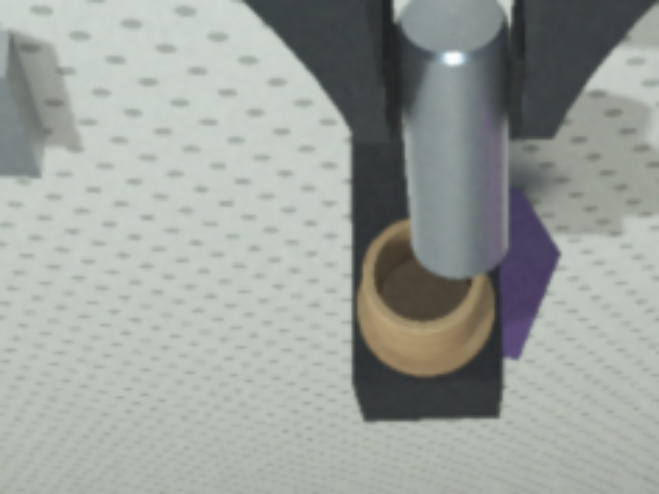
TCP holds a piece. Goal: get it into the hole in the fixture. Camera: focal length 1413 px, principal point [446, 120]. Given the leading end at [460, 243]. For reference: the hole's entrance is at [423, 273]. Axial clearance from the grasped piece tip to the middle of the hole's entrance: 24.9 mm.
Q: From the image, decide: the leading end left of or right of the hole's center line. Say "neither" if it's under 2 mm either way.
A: right
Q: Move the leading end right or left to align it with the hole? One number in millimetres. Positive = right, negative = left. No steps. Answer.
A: -5.7
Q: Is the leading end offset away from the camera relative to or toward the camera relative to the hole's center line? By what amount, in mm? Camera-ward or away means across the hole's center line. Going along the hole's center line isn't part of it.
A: 3.6 mm toward
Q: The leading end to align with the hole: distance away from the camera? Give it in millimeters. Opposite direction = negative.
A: 3.6
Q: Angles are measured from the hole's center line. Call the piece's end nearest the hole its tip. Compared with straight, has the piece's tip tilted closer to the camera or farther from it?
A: Closer to the camera.
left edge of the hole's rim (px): [373, 275]
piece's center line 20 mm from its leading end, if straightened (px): [460, 193]
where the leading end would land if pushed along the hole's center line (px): [460, 293]
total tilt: 20°
